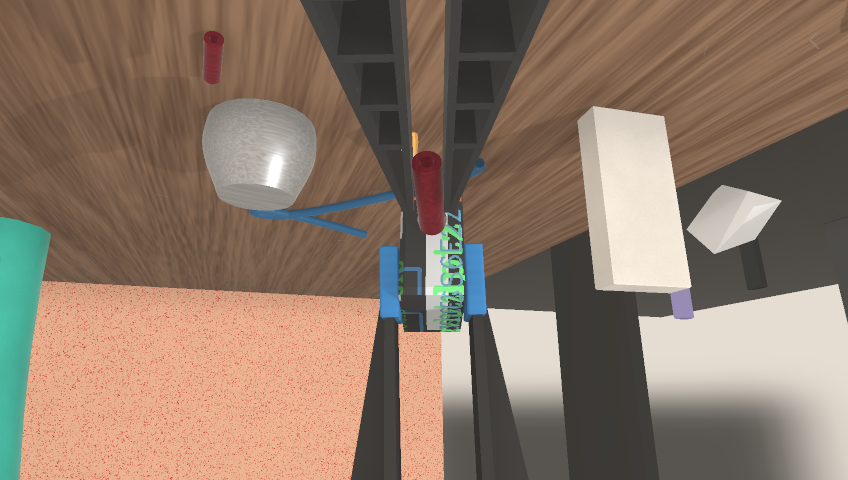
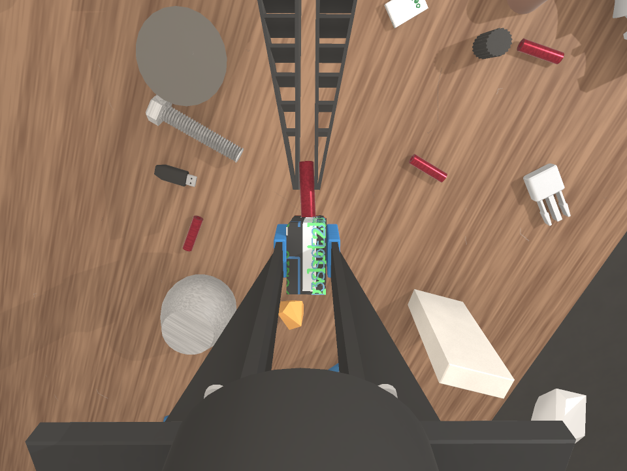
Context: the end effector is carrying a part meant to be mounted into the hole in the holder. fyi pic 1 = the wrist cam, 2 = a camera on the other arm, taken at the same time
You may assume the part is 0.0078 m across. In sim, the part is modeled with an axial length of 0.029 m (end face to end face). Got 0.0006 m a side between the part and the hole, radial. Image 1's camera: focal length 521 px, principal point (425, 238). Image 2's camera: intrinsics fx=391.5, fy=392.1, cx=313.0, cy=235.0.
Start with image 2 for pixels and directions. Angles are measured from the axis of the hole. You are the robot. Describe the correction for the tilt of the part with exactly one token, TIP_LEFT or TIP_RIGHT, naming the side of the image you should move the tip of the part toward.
TIP_LEFT
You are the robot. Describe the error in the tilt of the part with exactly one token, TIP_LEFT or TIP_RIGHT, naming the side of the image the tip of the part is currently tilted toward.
TIP_RIGHT
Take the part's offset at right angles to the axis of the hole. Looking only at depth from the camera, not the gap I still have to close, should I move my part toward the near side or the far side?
Toward the far side.
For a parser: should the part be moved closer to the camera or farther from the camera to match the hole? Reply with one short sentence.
It should be moved farther from the camera.
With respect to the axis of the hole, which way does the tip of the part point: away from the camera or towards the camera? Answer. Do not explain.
Towards
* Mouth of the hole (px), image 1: (432, 218)
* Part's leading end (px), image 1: (432, 224)
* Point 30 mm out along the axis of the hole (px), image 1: (431, 158)
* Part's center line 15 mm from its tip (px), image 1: (429, 194)
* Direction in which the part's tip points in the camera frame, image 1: [0.06, 0.53, 0.84]
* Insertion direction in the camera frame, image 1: [0.01, 0.47, 0.88]
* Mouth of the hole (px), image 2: (308, 217)
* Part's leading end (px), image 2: (308, 216)
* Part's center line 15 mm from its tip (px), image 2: (307, 188)
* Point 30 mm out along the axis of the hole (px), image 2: (308, 159)
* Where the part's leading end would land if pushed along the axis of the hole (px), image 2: (308, 217)
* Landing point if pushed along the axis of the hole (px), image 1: (432, 225)
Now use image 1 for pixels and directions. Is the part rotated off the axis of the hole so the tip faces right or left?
Right
